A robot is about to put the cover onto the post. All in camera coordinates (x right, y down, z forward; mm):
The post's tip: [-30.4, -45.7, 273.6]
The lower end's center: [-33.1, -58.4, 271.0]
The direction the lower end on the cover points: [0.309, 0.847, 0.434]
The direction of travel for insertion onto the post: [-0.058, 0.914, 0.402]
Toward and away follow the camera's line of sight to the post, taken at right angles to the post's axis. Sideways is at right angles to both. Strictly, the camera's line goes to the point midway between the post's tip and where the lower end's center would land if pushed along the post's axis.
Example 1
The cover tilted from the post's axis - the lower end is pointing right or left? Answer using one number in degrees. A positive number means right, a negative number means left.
+22
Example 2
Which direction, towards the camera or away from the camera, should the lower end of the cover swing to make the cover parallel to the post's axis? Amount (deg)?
Towards, 1°
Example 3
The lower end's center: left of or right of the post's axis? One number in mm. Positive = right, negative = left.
-3.2
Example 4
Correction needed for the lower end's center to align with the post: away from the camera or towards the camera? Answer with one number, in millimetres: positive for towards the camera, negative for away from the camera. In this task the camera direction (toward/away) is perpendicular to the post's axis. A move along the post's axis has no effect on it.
+3.1
